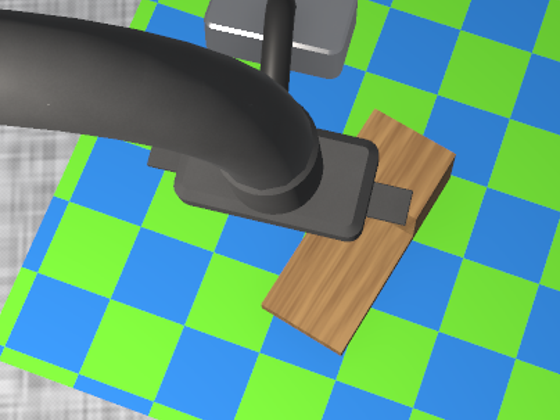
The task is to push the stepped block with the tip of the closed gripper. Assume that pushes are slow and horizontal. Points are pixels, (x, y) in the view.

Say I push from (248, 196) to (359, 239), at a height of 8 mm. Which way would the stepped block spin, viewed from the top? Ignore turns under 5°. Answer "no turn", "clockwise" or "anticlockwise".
anticlockwise
